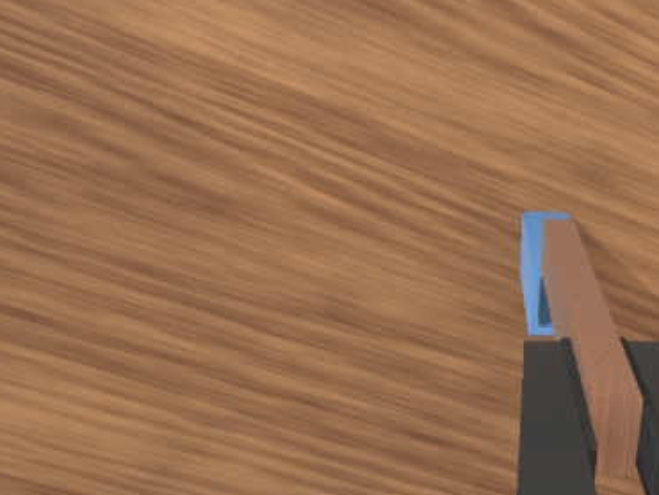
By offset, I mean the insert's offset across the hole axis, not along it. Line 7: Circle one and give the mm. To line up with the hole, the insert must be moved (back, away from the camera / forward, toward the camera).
Back, away from the camera, 19.0 mm
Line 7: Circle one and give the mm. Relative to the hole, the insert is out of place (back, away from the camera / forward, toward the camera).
Forward, toward the camera, 19.0 mm
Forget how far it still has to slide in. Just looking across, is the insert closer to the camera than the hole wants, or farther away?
closer
